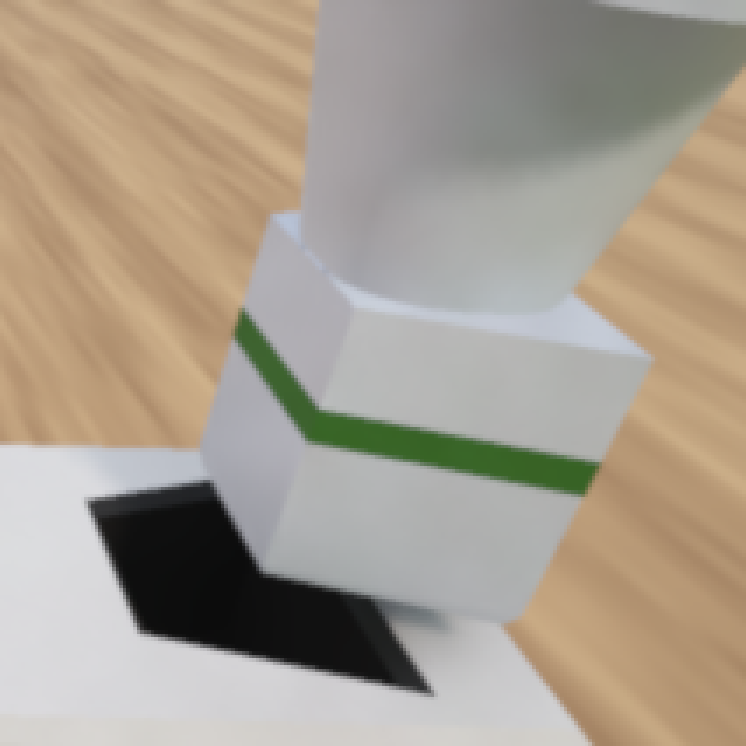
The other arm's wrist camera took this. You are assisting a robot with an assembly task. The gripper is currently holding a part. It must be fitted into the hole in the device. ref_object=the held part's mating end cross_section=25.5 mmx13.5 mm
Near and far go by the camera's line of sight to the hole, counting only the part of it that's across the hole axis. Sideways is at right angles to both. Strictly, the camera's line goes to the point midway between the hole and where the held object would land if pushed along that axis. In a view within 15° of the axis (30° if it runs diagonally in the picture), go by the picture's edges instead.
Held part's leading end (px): (328, 519)
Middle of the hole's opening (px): (230, 565)
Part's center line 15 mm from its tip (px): (418, 285)
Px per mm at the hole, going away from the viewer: 7.4
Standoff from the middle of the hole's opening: 2.7 mm
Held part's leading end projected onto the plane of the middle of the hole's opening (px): (315, 555)
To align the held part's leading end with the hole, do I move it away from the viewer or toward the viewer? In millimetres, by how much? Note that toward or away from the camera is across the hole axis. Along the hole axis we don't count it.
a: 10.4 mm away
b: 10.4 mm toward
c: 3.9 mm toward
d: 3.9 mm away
c
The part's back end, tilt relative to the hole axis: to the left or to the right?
Right
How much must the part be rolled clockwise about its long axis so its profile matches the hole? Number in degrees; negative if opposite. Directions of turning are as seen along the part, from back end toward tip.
0
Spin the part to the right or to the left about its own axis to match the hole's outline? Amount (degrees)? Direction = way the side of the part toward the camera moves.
0°
